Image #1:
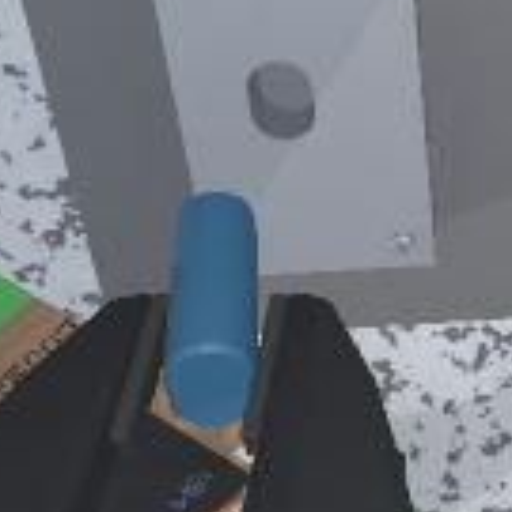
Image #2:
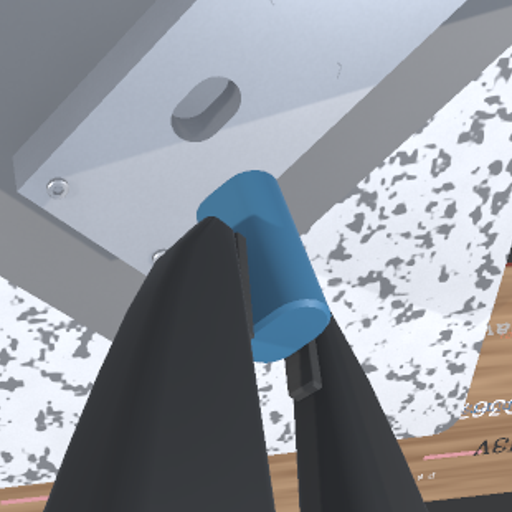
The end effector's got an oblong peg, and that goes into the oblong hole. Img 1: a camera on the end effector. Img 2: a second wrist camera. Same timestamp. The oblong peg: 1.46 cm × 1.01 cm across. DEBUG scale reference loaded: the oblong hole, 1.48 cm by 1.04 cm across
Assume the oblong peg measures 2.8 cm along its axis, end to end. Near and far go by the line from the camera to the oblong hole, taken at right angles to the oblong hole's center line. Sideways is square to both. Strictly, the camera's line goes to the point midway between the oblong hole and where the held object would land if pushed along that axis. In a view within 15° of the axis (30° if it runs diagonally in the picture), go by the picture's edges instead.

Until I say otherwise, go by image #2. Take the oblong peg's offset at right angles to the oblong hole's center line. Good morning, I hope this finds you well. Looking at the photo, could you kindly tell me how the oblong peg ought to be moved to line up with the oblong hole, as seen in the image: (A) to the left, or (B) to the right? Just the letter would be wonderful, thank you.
B
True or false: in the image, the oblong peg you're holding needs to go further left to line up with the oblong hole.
False
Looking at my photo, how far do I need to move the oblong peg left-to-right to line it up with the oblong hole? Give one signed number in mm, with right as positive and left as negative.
+1.5 mm
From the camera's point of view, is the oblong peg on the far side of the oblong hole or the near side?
The near side
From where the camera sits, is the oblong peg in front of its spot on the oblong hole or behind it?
in front
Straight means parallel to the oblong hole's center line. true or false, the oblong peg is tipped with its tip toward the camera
true
